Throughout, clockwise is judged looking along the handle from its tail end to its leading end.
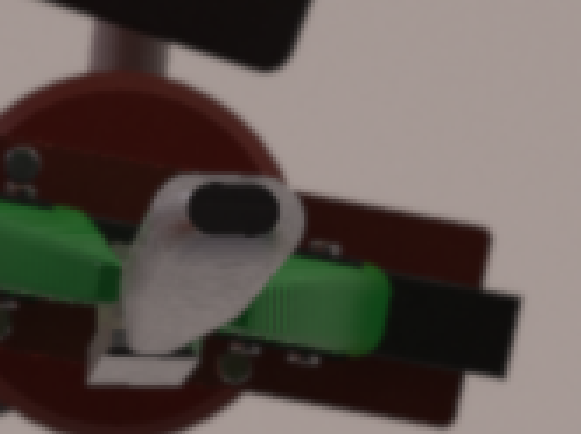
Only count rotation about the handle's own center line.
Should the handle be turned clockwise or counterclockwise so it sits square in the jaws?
Counterclockwise

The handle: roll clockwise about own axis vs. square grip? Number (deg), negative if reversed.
8
